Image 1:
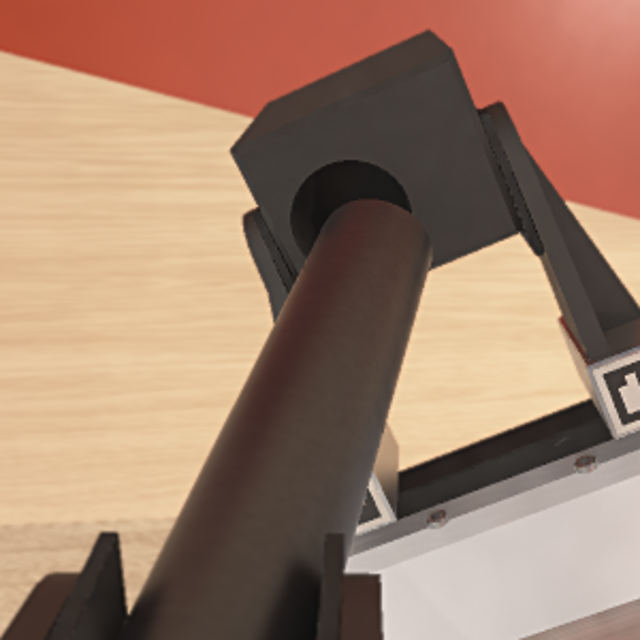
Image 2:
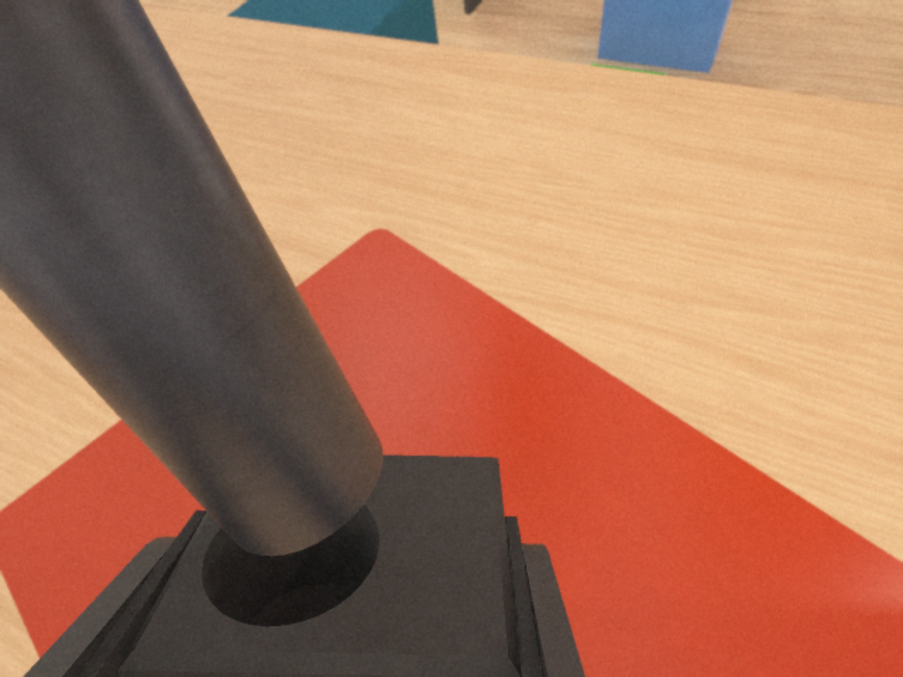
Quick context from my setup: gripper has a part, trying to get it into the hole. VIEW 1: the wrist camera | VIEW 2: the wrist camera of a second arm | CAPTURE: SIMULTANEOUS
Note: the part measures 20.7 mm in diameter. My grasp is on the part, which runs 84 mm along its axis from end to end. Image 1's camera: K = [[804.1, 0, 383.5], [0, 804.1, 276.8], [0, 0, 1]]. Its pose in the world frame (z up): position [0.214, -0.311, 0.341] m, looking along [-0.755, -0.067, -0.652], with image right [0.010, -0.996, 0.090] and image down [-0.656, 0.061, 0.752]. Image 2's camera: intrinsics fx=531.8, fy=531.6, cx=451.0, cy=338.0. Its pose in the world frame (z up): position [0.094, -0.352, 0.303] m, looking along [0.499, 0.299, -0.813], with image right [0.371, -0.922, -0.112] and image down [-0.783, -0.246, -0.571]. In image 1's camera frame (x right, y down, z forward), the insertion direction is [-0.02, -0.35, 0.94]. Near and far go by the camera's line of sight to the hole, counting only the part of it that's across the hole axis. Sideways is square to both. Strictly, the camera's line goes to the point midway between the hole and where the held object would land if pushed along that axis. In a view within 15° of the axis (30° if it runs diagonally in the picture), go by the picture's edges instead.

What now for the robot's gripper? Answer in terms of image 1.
Tilt the part's back end 12° right and 16° towards the camera, pivoting on its leading end. Shift the part 5 mm left. Then guide it straight in.
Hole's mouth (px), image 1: (351, 220)
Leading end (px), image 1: (375, 248)
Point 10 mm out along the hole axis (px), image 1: (350, 235)
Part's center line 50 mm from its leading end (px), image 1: (296, 454)
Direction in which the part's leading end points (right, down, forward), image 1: [0.20, -0.58, 0.79]
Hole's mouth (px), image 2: (293, 547)
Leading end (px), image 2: (305, 479)
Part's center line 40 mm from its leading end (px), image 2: (92, 178)
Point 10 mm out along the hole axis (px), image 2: (285, 494)
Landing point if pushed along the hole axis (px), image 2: (317, 563)
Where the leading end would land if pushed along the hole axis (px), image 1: (375, 224)
